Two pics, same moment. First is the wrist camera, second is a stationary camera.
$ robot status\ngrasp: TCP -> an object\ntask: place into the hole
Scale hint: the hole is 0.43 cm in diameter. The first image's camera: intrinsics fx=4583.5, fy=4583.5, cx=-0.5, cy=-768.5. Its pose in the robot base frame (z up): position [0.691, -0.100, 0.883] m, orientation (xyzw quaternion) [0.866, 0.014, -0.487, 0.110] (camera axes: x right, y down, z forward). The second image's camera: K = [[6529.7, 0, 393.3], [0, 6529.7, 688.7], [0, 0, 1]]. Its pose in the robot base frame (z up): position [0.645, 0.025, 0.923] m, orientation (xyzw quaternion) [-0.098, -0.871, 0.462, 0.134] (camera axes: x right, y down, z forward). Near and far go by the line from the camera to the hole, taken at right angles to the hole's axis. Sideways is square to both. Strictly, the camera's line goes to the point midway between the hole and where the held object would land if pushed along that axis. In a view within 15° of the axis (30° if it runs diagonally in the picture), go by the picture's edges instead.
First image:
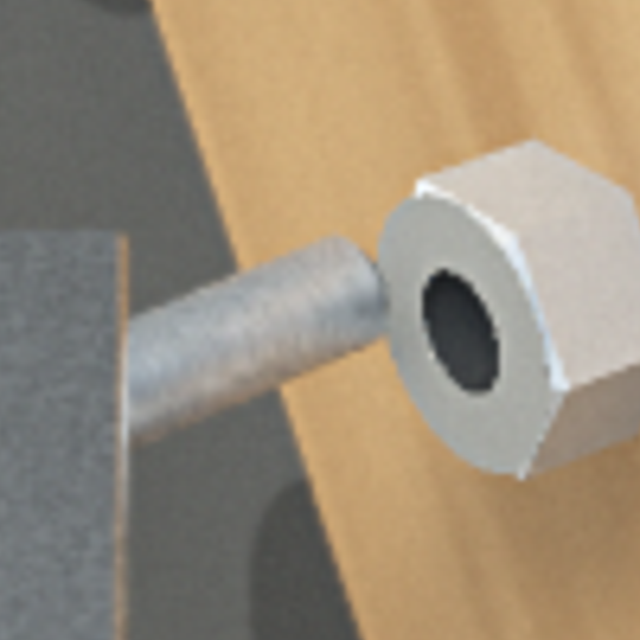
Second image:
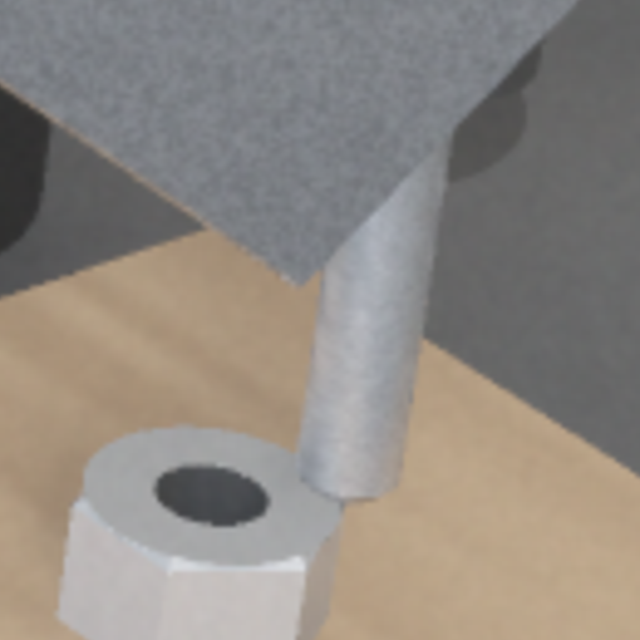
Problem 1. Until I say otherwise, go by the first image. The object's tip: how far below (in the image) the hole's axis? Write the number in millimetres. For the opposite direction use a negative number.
-2.6
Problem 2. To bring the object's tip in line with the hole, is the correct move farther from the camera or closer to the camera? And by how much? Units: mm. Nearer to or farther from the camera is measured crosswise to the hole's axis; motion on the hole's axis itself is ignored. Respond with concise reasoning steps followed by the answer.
The first image: tip at [365, 283], hole at [461, 332]
The second image: tip at [346, 485], hole at [211, 495]
Let g be the gap along the axis, d the offset away from the first image's camera, and s the offset downward in the first image
s ≈ -2.6 mm
In the first image it looks 2.6 mm out along the axis: 0.85 g + 0.53 d + 0.01 s = 2.6
In the second image it looks 4.9 mm across the axis (right is positive): 0.64 d - 0.77 s = 4.9
Solving: g = 0.3 mm, d = 4.5 mm
Answer: Closer, 4.5 mm
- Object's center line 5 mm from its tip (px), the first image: [248, 333]
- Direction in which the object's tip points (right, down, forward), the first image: [0.84, -0.23, 0.49]
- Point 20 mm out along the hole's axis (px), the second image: [284, 17]
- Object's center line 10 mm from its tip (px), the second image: [380, 246]
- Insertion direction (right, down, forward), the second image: [-0.14, 0.83, 0.54]
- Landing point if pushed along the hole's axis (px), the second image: [345, 491]
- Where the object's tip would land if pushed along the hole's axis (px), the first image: [370, 281]
